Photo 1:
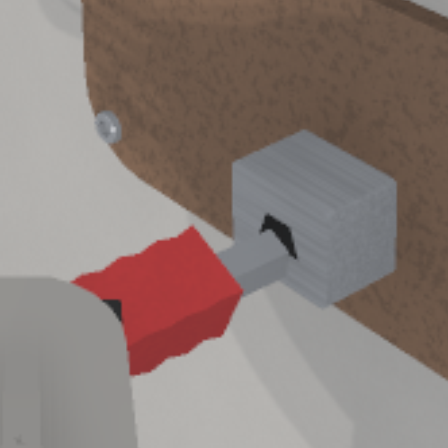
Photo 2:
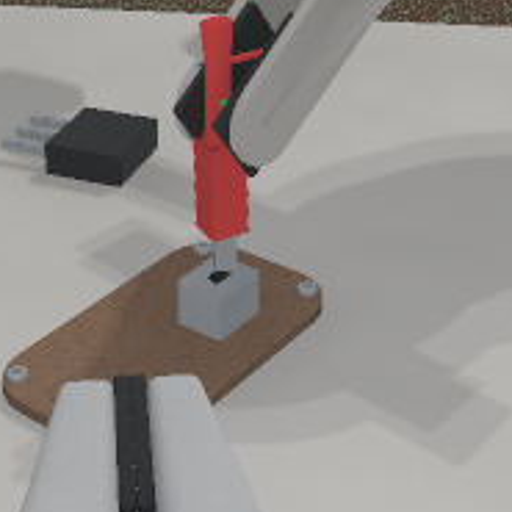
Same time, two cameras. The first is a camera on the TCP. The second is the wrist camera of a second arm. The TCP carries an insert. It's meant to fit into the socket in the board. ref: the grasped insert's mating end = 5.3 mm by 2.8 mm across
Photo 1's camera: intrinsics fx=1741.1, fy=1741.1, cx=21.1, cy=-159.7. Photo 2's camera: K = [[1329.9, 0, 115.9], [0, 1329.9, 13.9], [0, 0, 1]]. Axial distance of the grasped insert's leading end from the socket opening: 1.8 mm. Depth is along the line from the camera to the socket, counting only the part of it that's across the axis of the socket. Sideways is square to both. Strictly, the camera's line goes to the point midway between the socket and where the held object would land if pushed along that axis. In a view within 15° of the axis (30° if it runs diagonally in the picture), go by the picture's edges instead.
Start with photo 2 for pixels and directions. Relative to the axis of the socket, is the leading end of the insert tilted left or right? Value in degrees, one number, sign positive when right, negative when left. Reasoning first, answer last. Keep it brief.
Leading end at (223, 265)
50 mm back along its center line: (217, 49)
If it were straight, that would be at (221, 47)
The difference has a component of 4.3 px left
At about 5.05 px/mm, that's 4.3 / 5.05 = 0.9 mm
Its tail end leans asin(0.9 / 50) = 1° that way, so its leading end points right
Answer: 1
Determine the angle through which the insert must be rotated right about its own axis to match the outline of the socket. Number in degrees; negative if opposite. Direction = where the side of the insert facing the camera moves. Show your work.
Across its leading end, its midline runs from (212, 268) to (233, 262)
Matched to the socket, that would run from (216, 270) to (230, 260)
So it's rolled about 24° left
Answer: 24
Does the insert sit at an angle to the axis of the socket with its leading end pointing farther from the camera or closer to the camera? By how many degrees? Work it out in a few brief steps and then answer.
Leading end at (223, 265)
50 mm back along its center line: (217, 49)
If it were straight, that would be at (221, 47)
The difference has a component of 2.3 px closer to the camera
At about 1.9 px/mm, that's 2.3 / 1.9 = 1.2 mm
Its tail end leans asin(1.2 / 50) = 1° that way, so its leading end points farther from the camera
Answer: 1° farther
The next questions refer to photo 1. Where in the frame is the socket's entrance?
(278, 234)
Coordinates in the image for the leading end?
(276, 248)
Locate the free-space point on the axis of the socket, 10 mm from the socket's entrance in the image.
(205, 269)
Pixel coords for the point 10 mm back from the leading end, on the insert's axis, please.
(200, 283)
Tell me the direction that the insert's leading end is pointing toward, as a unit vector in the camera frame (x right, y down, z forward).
[0.83, -0.24, 0.50]
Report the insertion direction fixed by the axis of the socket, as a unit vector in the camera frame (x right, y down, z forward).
[0.81, -0.25, 0.52]
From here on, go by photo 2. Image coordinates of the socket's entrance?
(218, 276)
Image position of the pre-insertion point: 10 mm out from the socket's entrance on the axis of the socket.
(217, 234)
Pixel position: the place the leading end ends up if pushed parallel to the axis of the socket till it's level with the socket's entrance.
(223, 273)
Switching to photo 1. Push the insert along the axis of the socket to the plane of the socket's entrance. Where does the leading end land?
(289, 241)
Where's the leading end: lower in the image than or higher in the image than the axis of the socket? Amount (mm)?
1.2 mm lower
